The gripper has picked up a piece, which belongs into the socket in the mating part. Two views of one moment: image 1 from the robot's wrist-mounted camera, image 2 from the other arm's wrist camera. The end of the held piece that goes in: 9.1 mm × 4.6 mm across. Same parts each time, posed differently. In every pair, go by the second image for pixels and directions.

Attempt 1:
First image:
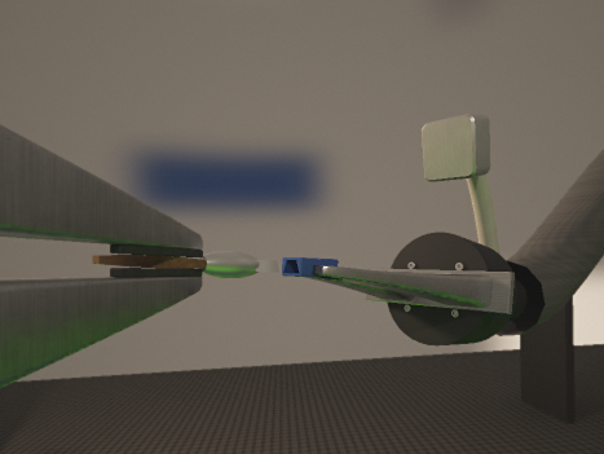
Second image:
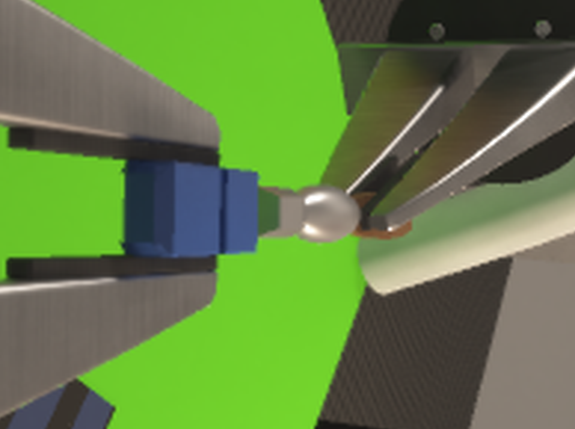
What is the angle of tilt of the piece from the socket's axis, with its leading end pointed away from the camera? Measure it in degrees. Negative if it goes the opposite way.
1
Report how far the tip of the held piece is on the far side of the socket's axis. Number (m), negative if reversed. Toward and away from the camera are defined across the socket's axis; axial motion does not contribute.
0.0000
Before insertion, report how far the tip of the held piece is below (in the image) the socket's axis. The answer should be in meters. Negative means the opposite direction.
-0.0001
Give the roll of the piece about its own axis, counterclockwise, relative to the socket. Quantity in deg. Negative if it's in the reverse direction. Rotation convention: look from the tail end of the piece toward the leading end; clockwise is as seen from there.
0
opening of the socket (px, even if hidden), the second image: (236, 211)

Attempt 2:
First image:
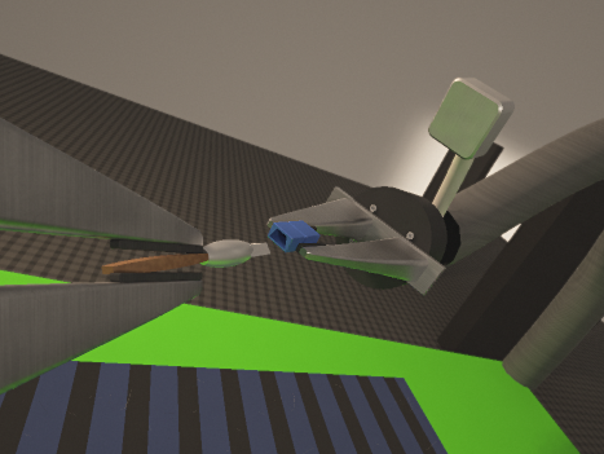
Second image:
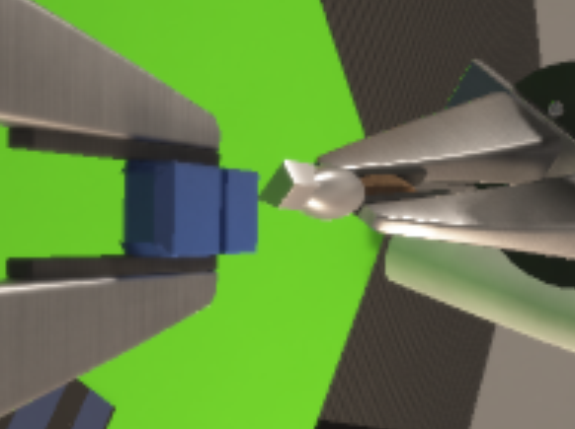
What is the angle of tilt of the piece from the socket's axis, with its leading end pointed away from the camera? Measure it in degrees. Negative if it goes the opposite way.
0
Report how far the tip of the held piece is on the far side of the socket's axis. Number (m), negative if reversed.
0.0012
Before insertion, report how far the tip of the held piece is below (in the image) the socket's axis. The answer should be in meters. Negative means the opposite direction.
-0.0044
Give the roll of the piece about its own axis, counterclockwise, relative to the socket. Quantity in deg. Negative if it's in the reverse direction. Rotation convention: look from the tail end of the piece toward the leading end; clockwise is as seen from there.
37
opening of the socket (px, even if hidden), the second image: (236, 211)

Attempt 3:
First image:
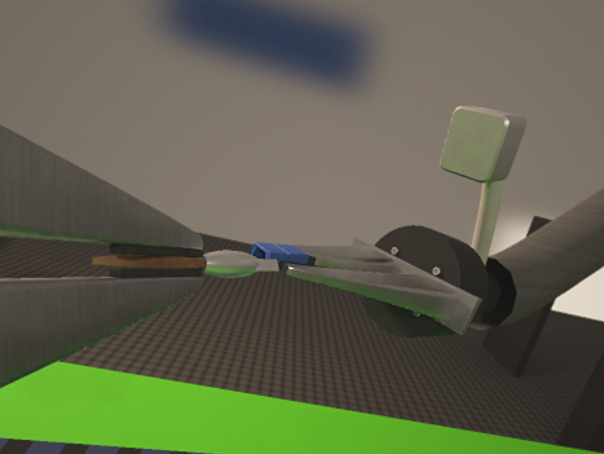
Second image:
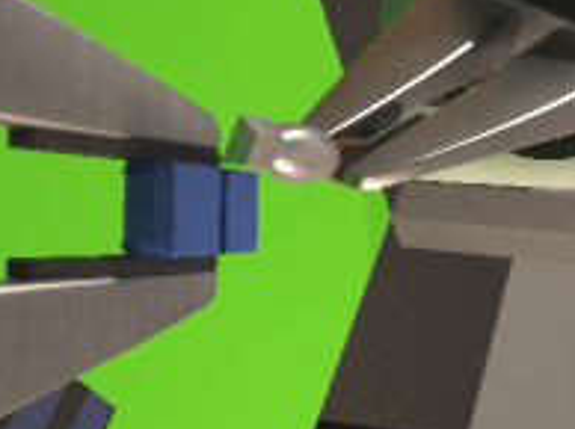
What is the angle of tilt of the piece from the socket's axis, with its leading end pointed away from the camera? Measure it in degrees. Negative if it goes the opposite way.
0
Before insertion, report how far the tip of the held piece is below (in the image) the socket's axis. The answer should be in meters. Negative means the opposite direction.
-0.0108
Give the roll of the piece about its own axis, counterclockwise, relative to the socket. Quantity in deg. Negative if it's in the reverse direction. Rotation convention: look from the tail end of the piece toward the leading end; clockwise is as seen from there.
24
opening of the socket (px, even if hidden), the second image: (236, 211)

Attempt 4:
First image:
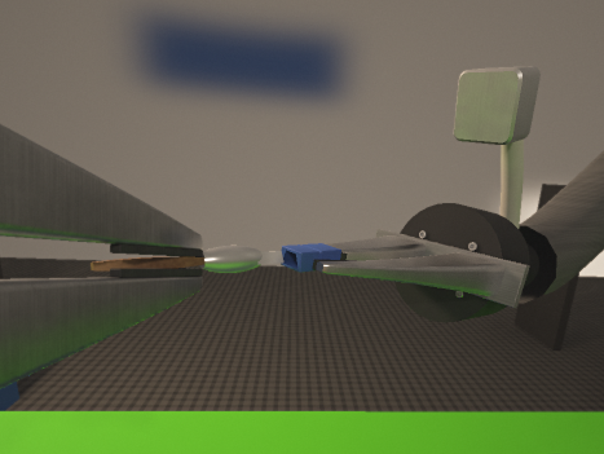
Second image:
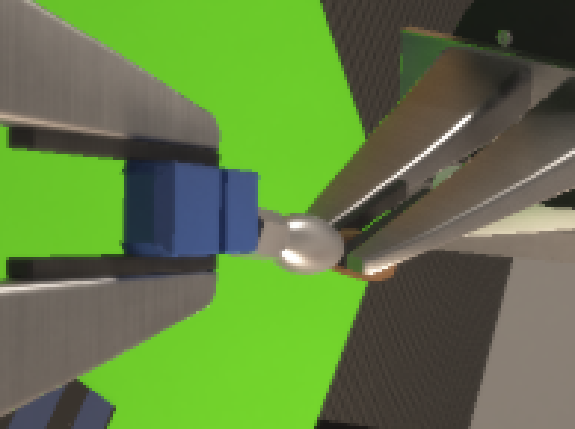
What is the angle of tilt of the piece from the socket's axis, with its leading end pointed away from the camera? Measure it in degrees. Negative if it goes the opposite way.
0
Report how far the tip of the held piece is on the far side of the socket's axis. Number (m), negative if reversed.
-0.0002
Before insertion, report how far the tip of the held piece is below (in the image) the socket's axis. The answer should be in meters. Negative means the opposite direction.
0.0036
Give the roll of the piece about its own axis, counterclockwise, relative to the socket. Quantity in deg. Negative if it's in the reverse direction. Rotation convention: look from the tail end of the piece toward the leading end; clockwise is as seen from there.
14
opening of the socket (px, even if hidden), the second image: (236, 211)

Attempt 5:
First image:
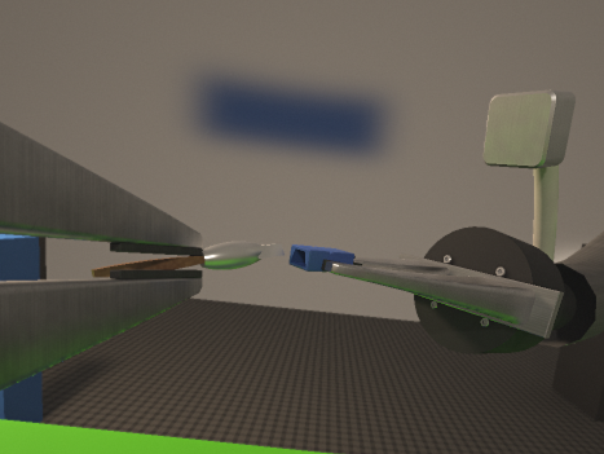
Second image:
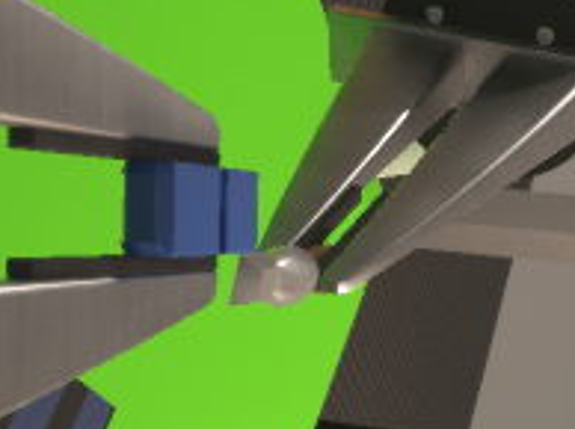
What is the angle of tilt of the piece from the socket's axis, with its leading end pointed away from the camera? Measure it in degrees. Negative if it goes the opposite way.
-11
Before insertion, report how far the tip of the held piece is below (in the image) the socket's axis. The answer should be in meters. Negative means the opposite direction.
0.0116
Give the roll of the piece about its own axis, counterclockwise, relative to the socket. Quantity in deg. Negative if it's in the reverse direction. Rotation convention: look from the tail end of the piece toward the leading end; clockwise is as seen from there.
11
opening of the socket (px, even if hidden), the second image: (236, 211)
